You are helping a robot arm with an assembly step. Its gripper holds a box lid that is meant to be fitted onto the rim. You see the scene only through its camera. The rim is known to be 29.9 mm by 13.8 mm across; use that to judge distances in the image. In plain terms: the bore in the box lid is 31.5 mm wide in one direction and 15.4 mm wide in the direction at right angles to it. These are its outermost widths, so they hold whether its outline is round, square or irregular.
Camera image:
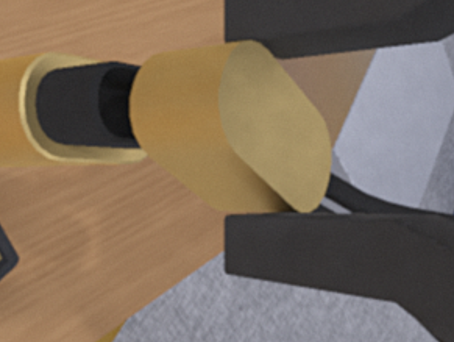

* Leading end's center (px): (196, 135)
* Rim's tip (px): (151, 106)
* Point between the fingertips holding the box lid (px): (256, 132)
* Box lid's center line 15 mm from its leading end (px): (270, 132)
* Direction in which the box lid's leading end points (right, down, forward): [-0.83, 0.00, 0.56]
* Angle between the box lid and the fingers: 0 degrees
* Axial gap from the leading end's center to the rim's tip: 1.1 cm
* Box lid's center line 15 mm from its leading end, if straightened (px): (270, 132)
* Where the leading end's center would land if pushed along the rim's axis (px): (147, 138)
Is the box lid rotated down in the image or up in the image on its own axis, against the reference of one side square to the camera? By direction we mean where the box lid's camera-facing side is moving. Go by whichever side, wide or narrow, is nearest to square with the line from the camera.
Up
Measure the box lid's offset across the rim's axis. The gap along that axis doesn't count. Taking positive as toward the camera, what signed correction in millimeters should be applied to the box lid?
-2 mm
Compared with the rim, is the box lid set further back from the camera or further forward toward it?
Further forward
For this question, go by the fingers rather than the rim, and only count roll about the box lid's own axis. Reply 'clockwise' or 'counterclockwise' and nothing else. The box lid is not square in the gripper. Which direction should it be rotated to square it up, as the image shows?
counterclockwise
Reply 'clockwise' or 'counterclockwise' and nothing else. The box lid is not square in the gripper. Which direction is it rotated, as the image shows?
clockwise
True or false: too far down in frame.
True
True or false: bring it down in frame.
False
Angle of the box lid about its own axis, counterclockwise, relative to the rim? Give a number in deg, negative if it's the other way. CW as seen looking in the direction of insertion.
-27
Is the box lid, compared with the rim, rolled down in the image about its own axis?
No
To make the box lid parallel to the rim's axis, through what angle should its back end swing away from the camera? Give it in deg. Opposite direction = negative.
0
